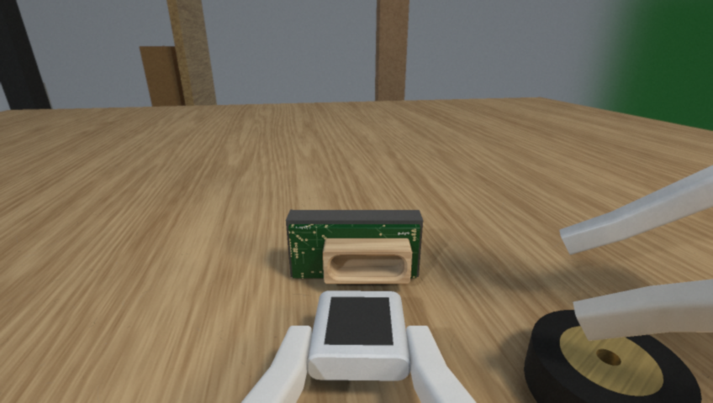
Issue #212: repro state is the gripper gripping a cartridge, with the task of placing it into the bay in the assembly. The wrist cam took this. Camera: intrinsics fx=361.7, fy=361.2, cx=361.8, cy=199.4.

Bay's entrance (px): [367, 267]
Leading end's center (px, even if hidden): [360, 301]
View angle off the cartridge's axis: 36.4°
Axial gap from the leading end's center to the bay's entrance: 24.1 mm
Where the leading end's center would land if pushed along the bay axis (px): [360, 270]
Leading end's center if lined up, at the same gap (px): [368, 298]

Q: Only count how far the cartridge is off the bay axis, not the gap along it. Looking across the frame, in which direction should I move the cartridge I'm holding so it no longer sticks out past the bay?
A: To the right.

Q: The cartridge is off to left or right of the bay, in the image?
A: Left

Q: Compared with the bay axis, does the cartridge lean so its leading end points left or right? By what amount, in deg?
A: 1.0° right

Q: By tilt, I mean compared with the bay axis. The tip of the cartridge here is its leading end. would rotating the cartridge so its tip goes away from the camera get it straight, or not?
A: no

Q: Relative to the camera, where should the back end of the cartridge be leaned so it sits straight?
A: Away from the camera
